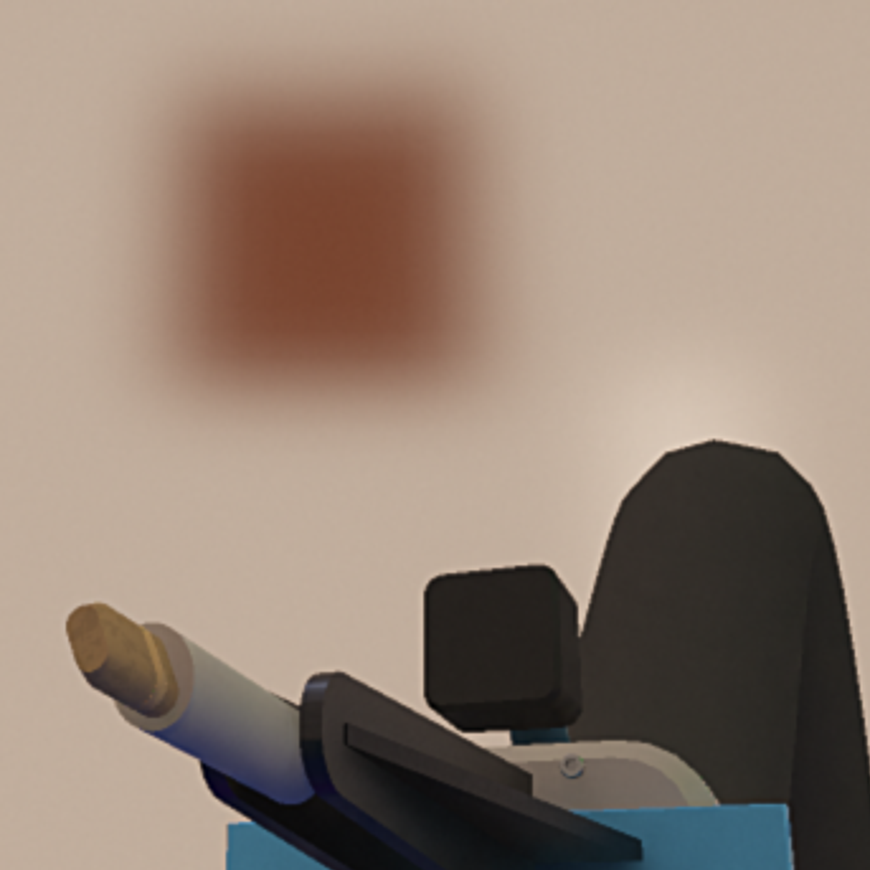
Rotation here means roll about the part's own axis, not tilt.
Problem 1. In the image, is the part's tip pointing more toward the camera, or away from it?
Toward

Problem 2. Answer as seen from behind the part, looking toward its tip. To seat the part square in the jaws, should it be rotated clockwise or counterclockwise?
Counterclockwise
